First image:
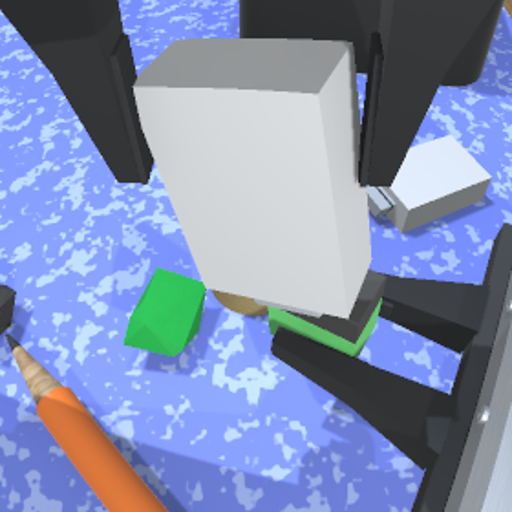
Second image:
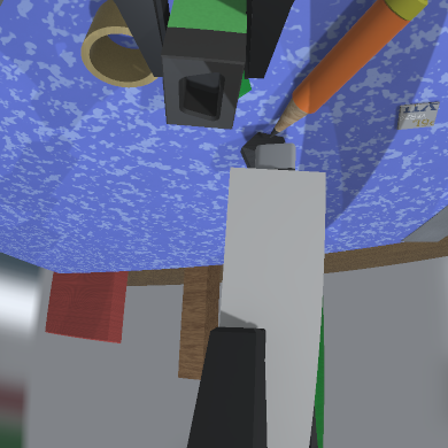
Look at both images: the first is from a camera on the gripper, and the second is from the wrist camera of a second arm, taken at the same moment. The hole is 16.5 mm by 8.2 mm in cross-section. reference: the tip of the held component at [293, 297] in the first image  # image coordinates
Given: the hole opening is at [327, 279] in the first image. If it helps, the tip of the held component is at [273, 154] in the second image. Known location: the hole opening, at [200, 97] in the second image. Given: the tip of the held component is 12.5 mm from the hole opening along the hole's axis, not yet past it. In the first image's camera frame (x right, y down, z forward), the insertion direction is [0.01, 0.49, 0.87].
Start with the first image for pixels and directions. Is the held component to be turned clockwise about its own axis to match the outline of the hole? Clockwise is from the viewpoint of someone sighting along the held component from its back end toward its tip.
Yes
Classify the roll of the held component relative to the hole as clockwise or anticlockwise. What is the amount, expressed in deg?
Anticlockwise, 8°
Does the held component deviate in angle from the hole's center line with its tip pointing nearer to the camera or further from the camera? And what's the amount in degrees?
Nearer, 4°
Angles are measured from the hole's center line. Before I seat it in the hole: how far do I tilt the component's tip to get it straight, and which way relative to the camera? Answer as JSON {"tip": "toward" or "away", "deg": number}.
{"tip": "away", "deg": 4}
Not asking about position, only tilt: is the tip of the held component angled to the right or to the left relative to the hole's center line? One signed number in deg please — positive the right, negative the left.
9
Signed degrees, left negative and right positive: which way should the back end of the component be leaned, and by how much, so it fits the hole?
+9°
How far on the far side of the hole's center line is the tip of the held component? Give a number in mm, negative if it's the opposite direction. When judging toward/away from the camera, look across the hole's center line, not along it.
-15
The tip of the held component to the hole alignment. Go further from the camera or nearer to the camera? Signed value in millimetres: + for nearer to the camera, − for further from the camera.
-15
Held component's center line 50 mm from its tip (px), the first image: [246, 98]
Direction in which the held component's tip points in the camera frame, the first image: [0.16, 0.56, 0.81]
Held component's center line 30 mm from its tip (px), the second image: [266, 300]
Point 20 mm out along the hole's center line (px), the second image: [191, 179]
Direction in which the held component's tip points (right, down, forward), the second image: [0.06, -0.97, 0.24]
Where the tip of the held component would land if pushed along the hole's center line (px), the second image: [273, 106]
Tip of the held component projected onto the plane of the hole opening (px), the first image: [293, 327]
